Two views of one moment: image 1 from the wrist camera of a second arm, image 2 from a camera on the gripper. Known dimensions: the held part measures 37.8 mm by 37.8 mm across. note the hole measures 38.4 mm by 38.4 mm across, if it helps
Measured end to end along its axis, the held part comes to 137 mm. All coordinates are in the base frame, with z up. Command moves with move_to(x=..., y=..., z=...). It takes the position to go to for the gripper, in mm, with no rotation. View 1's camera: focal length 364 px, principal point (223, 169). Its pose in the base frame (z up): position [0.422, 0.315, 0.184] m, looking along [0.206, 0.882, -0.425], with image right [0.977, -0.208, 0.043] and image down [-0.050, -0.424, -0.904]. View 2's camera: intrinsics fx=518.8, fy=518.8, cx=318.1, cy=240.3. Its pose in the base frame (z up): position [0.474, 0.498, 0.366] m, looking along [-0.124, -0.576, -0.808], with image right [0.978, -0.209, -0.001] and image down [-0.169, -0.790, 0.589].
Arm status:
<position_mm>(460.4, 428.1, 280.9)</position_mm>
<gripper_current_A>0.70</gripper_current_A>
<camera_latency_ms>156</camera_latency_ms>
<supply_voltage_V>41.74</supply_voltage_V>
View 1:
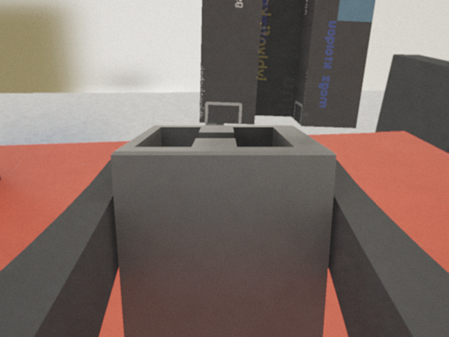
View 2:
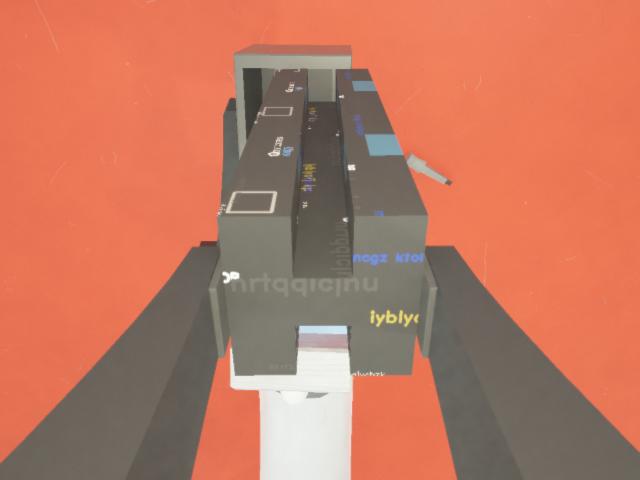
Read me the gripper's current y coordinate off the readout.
428.1 mm
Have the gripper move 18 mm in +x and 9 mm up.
move_to(x=478.4, y=428.1, z=289.9)
